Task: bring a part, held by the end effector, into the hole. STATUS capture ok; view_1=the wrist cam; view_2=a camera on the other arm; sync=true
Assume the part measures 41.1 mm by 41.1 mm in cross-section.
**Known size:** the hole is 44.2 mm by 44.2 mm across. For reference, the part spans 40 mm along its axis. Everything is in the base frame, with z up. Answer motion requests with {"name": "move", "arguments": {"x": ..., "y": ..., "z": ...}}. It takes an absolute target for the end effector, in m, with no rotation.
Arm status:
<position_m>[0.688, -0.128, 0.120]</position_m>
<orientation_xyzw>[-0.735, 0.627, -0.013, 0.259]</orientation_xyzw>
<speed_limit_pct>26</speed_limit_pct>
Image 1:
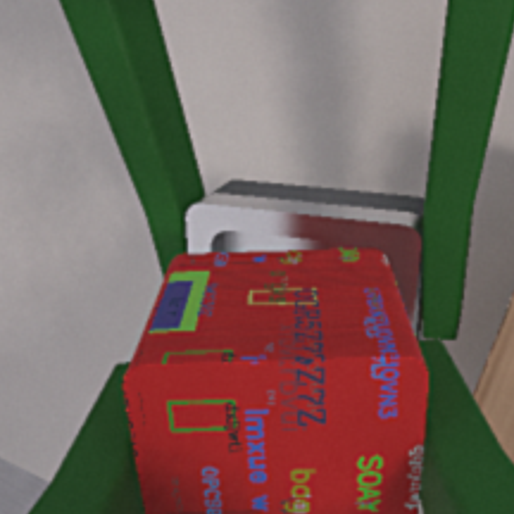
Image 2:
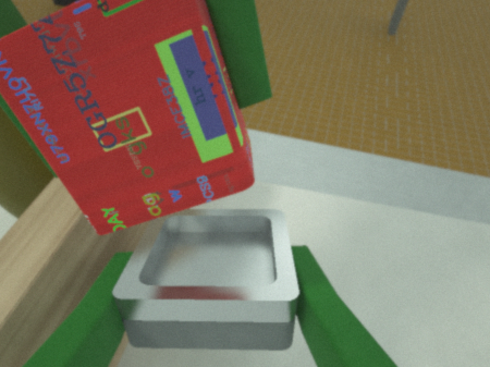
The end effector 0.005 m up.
{"name": "move", "arguments": {"x": 0.688, "y": -0.128, "z": 0.125}}
